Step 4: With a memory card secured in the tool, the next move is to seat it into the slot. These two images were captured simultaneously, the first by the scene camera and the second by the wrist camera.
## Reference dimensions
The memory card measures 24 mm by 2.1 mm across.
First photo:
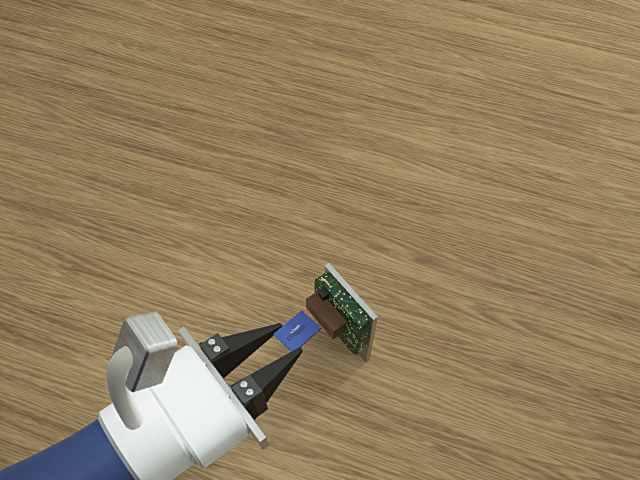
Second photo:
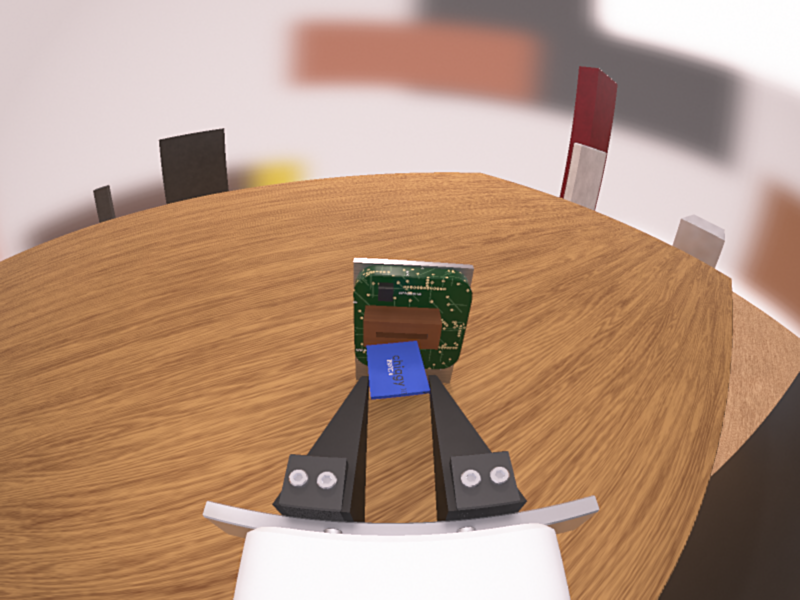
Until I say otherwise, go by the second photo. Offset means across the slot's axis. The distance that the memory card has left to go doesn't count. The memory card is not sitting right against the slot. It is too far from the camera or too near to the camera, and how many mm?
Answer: Too far from the camera, by 2 mm.
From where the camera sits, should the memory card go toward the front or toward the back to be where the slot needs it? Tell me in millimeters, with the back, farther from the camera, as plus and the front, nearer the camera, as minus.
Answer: -2 mm
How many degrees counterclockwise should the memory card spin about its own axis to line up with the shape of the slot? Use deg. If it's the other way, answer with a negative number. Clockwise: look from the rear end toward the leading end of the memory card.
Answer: -5
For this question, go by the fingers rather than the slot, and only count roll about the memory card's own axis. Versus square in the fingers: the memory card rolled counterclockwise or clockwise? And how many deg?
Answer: 0 degrees
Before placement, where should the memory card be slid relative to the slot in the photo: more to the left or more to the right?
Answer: It should be slid more to the right.
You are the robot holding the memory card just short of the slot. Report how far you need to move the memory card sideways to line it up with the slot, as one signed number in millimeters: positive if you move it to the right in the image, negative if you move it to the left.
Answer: +5 mm
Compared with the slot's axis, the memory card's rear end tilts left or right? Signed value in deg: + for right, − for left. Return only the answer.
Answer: 7
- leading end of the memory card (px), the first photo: (311, 319)
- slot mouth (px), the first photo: (319, 319)
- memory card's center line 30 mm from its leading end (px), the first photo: (285, 342)
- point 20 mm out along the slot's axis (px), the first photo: (299, 332)
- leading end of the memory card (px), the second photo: (391, 344)
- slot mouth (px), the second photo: (402, 335)
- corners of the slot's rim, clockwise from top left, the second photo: (376, 331), (428, 334), (427, 339), (375, 337)
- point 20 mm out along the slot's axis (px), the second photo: (402, 363)
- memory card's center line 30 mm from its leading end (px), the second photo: (399, 391)
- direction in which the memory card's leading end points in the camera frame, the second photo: [-0.13, -0.53, 0.84]
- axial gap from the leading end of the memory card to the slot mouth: 4 mm
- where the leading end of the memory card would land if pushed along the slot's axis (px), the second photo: (391, 338)
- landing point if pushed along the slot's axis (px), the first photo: (315, 316)
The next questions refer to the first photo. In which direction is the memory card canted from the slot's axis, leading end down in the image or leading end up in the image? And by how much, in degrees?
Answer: up, 7 degrees
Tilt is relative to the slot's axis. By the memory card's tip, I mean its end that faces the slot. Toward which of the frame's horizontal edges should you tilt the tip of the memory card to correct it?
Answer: Toward the bottom edge
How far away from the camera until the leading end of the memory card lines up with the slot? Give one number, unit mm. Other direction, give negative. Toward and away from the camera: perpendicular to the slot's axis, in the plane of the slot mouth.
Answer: -4
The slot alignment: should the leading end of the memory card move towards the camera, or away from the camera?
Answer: towards
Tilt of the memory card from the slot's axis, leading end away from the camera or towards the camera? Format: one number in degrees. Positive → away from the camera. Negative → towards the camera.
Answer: 2
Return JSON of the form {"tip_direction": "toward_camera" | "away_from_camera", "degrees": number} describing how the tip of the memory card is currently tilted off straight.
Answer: {"tip_direction": "away_from_camera", "degrees": 2}
